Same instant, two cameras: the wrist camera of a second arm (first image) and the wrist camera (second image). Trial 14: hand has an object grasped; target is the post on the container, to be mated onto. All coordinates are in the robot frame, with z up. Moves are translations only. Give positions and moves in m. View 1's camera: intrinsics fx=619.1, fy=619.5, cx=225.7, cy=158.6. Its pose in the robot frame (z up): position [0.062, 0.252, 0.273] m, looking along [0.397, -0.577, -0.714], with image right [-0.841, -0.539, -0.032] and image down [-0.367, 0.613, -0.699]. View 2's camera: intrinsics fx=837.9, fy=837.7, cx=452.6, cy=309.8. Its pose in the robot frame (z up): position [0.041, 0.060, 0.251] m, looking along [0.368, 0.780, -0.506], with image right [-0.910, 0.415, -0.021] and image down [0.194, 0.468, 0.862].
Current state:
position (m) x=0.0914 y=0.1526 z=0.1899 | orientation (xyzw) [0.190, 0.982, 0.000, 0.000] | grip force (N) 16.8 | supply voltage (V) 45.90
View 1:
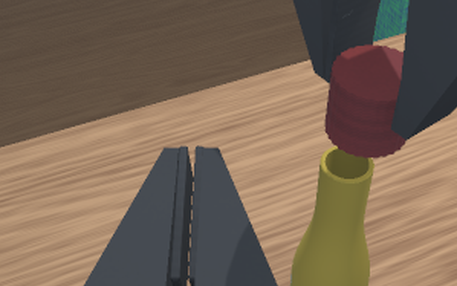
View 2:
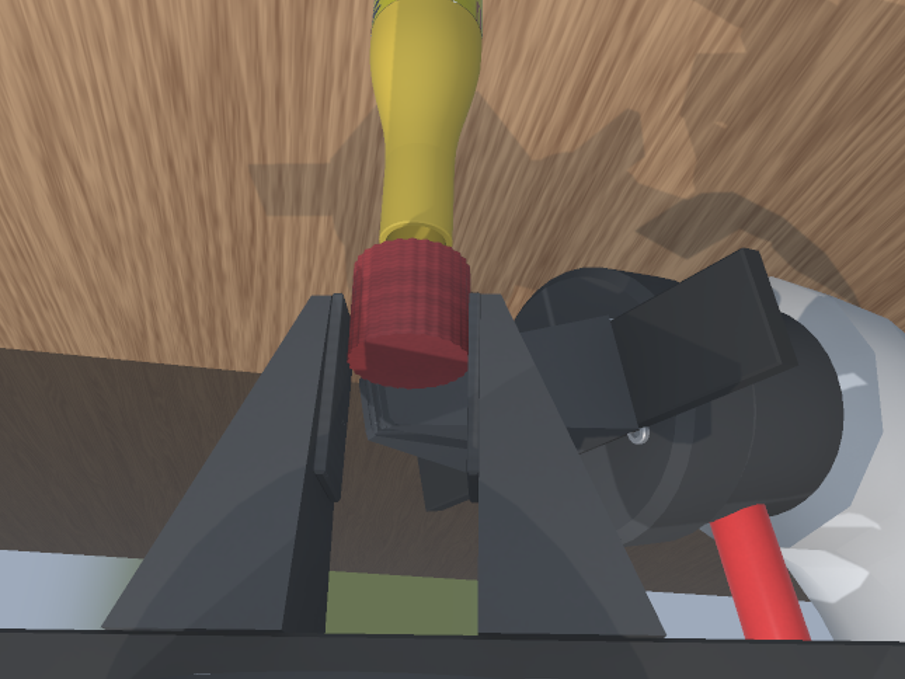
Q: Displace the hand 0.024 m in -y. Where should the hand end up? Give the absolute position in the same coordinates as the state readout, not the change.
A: x=0.0914 y=0.1286 z=0.1899
